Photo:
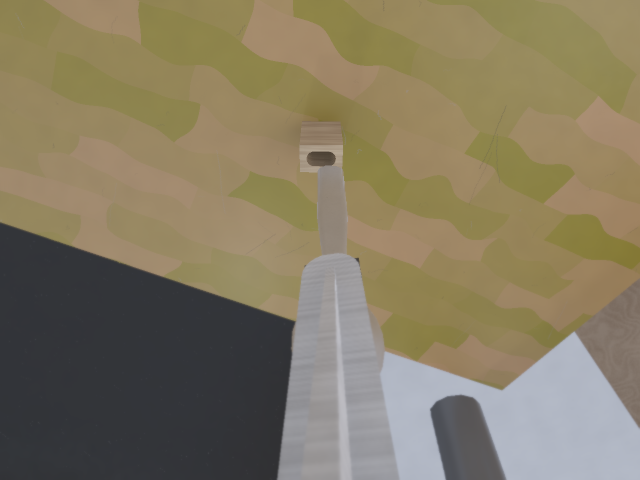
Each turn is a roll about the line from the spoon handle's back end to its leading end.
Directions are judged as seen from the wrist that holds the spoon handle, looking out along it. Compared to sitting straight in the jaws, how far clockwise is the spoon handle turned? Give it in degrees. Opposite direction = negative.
11.6

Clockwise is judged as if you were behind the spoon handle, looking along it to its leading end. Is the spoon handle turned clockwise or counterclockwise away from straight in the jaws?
Clockwise

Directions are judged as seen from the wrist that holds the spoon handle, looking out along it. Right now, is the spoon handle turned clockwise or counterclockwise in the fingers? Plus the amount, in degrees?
Clockwise, 11.6 degrees

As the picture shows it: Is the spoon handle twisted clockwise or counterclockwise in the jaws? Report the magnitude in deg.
Clockwise, 11.6 degrees
